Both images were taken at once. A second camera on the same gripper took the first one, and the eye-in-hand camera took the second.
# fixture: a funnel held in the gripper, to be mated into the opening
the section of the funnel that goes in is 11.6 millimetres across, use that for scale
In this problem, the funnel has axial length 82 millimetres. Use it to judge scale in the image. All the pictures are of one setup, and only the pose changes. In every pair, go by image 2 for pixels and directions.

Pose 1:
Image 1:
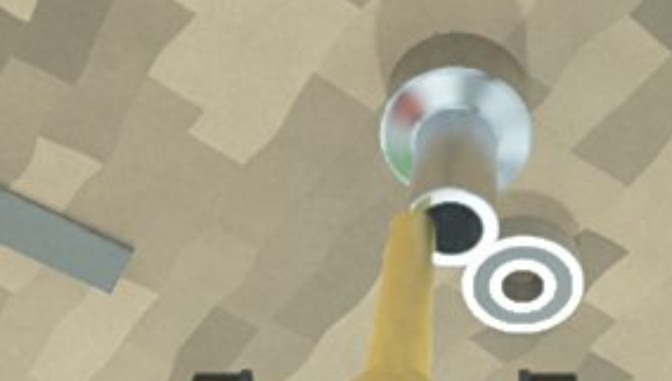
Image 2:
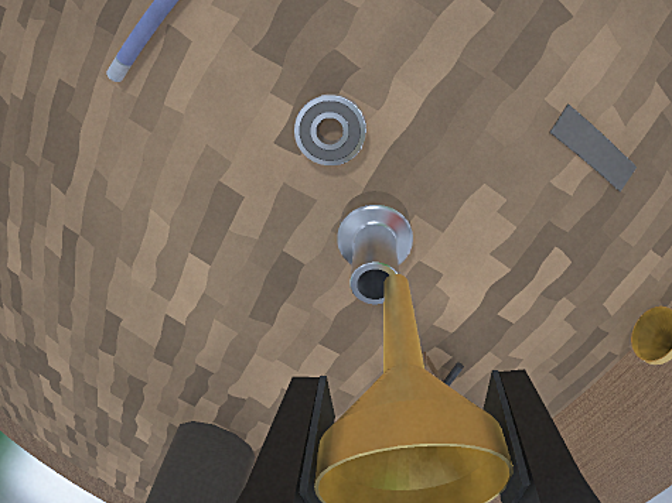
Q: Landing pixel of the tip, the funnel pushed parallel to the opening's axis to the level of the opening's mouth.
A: (396,284)

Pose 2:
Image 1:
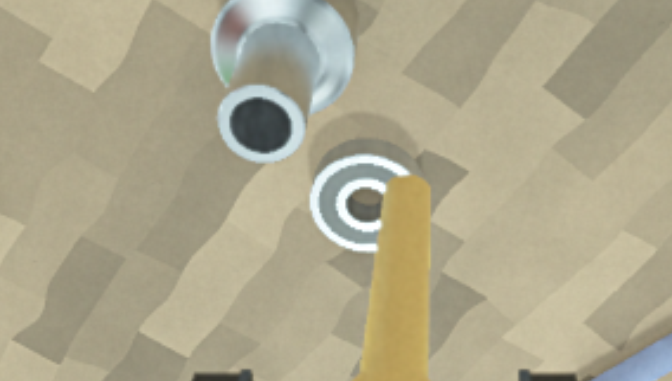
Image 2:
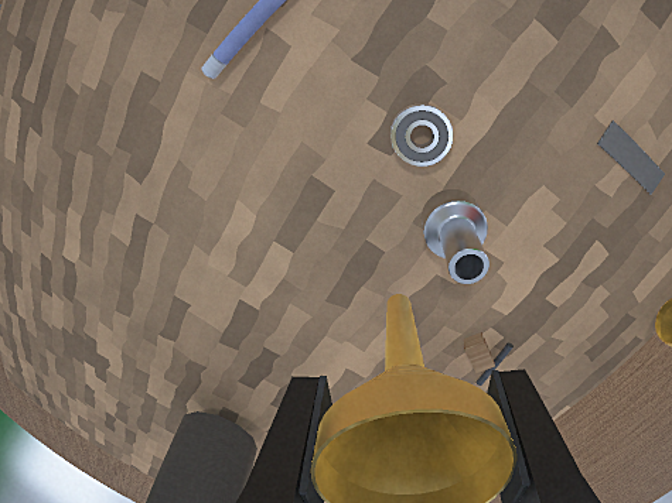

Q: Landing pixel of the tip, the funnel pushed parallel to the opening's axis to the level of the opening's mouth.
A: (397,268)
